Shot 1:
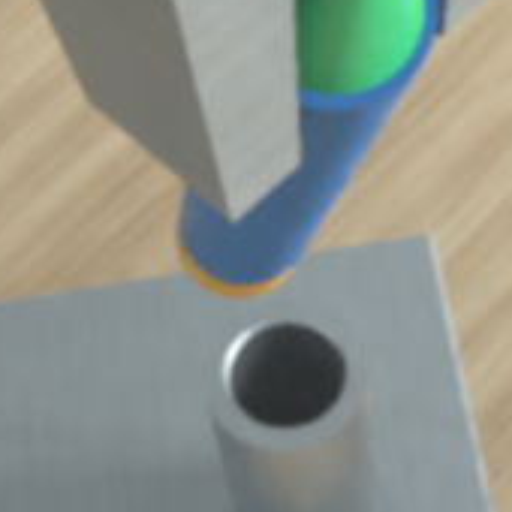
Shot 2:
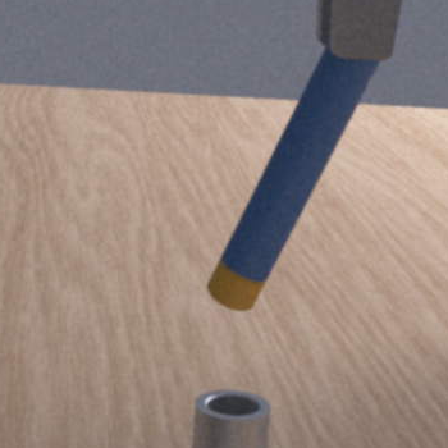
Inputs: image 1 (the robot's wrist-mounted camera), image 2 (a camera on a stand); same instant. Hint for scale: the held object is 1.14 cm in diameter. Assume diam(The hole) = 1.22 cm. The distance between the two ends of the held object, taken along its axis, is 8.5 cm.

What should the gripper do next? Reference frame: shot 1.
Swing the held object's rear end 6 degrees to the left and 21 degrees further from the camera, pivoting on its bottom. Move the held object 2 mm to the right and 2 mm nearer to the camera. Then slide it straight in.
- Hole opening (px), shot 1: (285, 372)
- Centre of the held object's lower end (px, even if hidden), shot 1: (237, 239)
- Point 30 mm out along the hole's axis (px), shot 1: (263, 229)
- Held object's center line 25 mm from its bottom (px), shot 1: (260, 182)
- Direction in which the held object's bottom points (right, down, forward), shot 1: [-0.17, 0.18, 0.97]
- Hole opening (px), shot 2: (232, 404)
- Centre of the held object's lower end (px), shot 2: (228, 299)
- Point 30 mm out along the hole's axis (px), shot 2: (242, 281)
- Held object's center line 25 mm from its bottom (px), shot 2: (277, 203)
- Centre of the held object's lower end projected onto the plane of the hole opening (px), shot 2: (220, 405)
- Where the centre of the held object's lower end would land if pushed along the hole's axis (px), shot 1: (259, 360)
